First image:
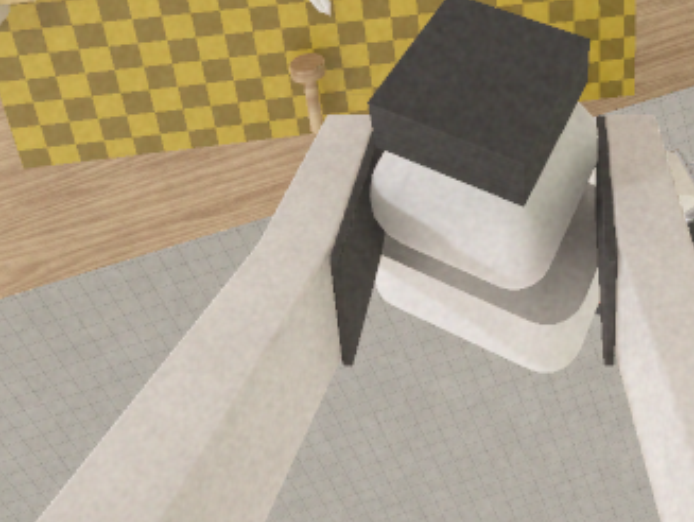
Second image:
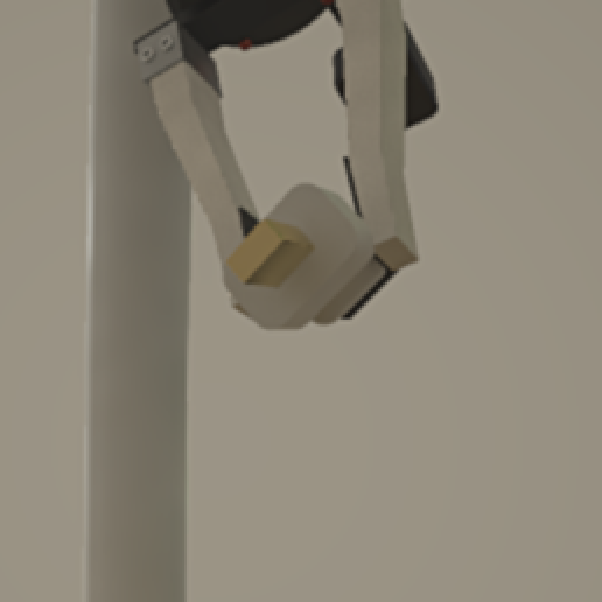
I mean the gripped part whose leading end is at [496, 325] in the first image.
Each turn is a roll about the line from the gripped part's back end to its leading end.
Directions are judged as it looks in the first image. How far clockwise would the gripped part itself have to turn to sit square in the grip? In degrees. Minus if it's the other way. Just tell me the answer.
-23.2
